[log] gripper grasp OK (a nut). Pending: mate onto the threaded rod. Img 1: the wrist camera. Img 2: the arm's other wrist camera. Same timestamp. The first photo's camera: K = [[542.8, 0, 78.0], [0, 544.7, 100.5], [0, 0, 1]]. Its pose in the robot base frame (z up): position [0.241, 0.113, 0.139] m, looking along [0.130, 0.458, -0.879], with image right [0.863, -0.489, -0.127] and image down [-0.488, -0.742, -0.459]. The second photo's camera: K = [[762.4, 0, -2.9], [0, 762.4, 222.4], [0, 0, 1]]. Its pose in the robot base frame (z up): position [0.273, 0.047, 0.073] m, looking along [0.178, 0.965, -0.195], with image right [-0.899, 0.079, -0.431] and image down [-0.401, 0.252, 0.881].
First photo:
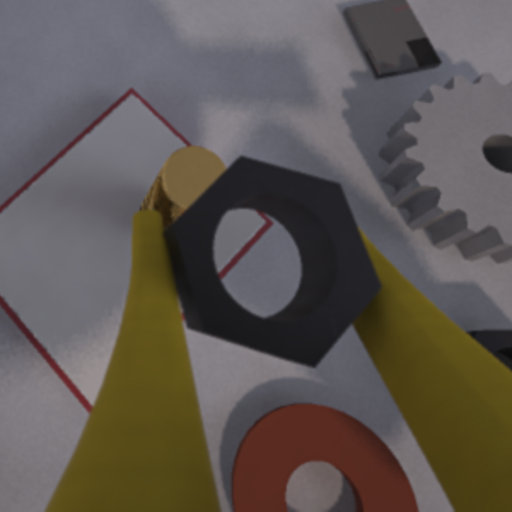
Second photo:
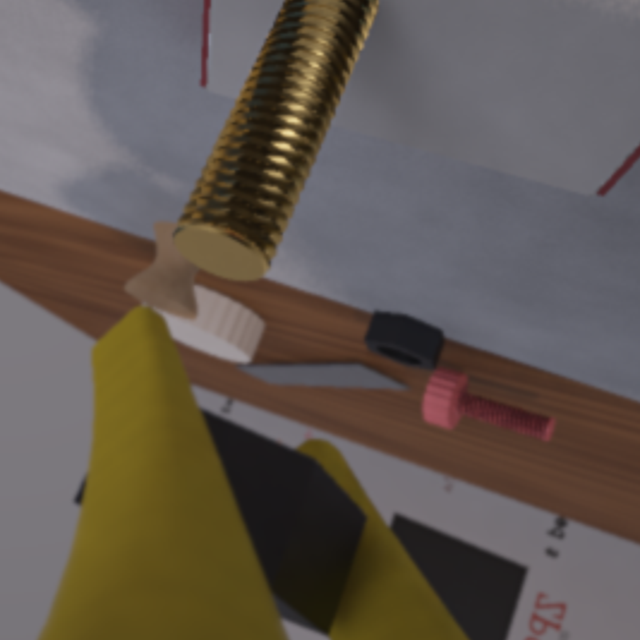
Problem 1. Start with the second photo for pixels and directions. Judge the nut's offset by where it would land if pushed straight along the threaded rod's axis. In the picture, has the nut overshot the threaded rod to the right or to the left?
It has overshot to the right.
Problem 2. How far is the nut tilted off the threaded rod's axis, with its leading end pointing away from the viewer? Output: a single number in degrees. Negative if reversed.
0
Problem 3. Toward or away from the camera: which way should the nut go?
Away from the camera
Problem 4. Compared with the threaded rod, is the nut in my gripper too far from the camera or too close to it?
It's too close to the camera.
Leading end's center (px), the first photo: [248, 261]
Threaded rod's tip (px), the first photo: [195, 177]
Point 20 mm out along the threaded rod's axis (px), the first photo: [223, 145]
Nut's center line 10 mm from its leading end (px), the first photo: [274, 254]
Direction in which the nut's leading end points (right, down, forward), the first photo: [0.01, 0.35, 0.94]
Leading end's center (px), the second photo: [236, 453]
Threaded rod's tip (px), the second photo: [217, 255]
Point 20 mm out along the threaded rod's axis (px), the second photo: [148, 408]
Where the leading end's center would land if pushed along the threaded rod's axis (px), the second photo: [322, 237]
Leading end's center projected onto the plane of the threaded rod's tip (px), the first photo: [208, 272]
